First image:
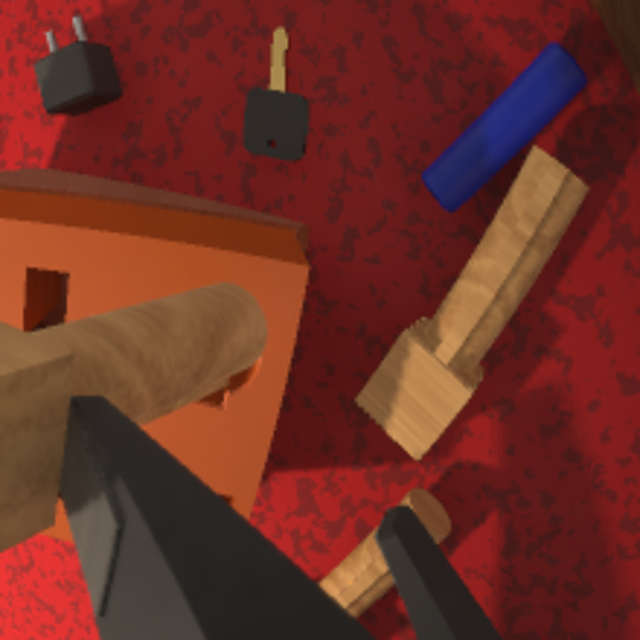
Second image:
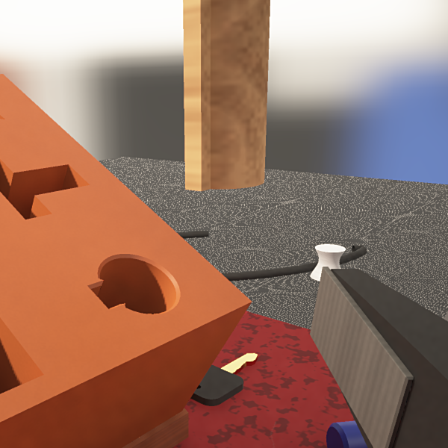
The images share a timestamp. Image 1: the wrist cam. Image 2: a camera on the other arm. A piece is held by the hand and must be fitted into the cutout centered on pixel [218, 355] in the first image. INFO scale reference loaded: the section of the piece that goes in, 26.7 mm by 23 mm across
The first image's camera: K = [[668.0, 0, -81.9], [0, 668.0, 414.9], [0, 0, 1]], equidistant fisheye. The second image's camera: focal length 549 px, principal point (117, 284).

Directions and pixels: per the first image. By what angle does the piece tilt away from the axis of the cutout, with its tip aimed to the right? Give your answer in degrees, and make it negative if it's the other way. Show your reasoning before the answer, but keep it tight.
Tip at (228, 327)
50 mm back along its center line: (104, 371)
If it were straight, that would be at (221, 406)
The difference has a component of 122.7 px to the left
At about 5.01 px/mm, that's 122.7 / 5.01 = 24.5 mm
Its back end leans asin(24.5 / 50) = 29° that way, so its tip points to the right
So: 29
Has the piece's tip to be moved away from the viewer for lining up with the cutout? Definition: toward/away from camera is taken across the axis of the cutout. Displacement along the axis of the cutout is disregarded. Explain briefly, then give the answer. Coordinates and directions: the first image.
The first image: tip at (228, 327), cutout at (218, 355)
The second image: tip at (225, 182), cutout at (139, 282)
Let g be the gap along the axis, d the offset away from the first image's camera, and s the offset to the right in the first image
s ≈ 2.1 mm
In the first image it looks -7.5 mm out along the axis: 0.34 g + 0.94 d - 0.01 s = -7.5
In the second image it looks 38.6 mm out along the axis: 0.78 g - 0.54 d - 0.3 s = 38.6
Solving: g = 35.8 mm, d = -20.9 mm
So: yes
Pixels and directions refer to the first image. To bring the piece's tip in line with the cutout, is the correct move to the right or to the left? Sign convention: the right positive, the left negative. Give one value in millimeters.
-2.1
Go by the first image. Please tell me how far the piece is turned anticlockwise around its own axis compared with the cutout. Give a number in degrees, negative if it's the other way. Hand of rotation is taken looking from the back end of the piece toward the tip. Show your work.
Across its tip, its midline runs from (219, 374) to (236, 277)
Matched to the cutout, that would run from (219, 374) to (236, 277)
So it's rolled about 0°
So: 0
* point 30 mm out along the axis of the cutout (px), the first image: (213, 392)
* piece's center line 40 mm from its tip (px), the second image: (227, 39)
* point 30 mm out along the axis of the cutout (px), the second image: (172, 208)
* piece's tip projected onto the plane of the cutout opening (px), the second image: (183, 268)
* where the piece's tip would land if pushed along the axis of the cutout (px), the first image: (230, 292)
